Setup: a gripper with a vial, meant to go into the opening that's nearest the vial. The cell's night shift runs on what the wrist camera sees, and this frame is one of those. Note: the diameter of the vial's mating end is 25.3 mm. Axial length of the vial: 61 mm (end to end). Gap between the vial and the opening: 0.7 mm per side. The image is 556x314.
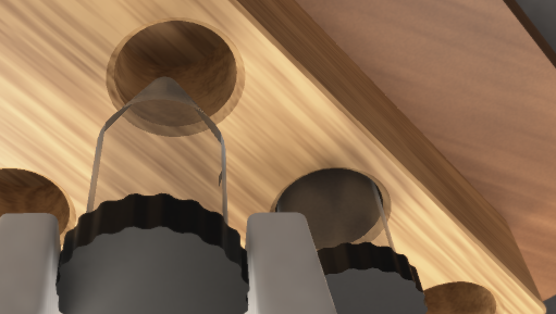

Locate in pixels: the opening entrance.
(175, 80)
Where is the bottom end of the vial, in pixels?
(164, 89)
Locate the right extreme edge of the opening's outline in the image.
(237, 78)
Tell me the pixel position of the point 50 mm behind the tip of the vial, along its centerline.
(154, 250)
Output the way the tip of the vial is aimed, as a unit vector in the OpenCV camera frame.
[0.04, -0.68, 0.73]
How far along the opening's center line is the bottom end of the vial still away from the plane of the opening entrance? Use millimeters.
2.3 mm
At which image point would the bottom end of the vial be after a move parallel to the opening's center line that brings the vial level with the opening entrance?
(164, 83)
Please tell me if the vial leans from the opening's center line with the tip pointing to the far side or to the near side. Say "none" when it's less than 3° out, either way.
none
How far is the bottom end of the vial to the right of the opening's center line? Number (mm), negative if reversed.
-2.4
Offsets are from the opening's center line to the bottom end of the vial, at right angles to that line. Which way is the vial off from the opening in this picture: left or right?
left
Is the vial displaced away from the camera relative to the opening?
Yes
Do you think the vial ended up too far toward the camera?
No
